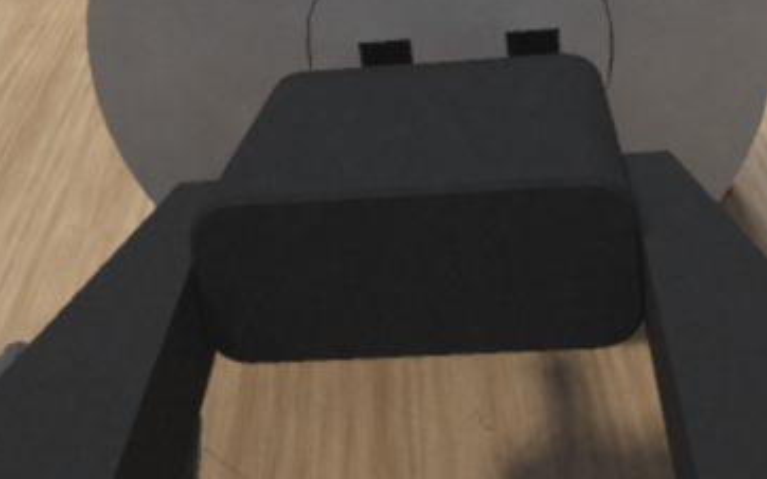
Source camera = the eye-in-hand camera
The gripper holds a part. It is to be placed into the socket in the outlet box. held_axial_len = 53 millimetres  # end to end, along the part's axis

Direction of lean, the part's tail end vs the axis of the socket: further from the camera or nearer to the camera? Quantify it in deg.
nearer, 13 deg

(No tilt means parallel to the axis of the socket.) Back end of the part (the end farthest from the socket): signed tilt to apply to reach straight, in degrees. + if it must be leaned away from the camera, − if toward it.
13°
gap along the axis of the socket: 3.6 mm
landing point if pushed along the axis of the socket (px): [446, 60]
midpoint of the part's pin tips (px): [445, 74]

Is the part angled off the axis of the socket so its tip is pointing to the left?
no

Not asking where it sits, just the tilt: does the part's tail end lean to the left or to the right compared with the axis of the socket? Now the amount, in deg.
left, 2 deg

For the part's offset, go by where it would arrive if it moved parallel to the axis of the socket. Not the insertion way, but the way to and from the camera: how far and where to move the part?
1.7 mm closer to the camera

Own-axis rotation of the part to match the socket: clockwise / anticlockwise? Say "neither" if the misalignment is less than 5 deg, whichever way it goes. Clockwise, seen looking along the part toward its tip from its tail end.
neither
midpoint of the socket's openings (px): [459, 51]
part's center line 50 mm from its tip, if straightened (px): [434, 360]

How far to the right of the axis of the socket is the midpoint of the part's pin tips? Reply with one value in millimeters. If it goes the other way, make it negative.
-1.9

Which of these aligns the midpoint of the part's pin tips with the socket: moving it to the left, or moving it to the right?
right
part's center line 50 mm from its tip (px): [417, 258]
